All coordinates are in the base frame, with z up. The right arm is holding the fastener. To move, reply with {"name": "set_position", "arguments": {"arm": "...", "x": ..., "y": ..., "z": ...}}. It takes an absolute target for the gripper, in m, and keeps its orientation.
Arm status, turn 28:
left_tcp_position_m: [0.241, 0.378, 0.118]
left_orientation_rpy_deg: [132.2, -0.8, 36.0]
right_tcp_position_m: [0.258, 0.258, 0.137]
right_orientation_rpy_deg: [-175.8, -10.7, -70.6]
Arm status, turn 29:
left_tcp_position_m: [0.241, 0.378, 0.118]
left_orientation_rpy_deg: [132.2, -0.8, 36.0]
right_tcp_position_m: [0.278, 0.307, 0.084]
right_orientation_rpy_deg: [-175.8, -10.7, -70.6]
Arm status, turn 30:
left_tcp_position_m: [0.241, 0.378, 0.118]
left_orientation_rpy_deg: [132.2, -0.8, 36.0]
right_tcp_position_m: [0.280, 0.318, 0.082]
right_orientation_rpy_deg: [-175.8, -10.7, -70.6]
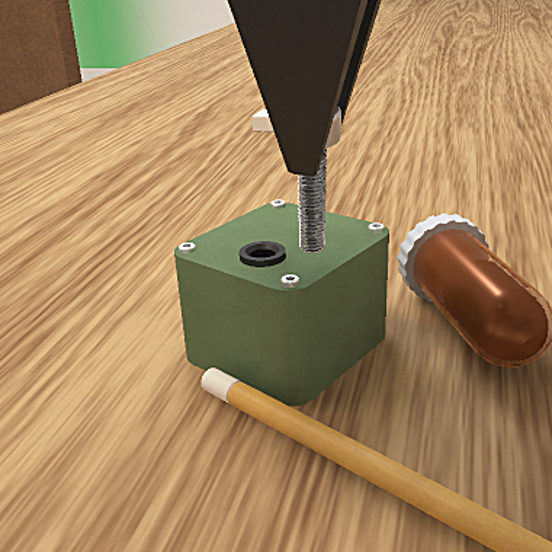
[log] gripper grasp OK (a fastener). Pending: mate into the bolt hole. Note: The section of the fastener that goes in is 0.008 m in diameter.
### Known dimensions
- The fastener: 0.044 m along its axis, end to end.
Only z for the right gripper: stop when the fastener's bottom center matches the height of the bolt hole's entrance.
{"name": "set_position", "arguments": {"arm": "right", "x": 0.280, "y": 0.318, "z": 0.076}}

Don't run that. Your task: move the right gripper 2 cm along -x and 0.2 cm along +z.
{"name": "set_position", "arguments": {"arm": "right", "x": 0.260, "y": 0.318, "z": 0.084}}

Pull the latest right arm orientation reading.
[-175.8, -10.7, -70.6]
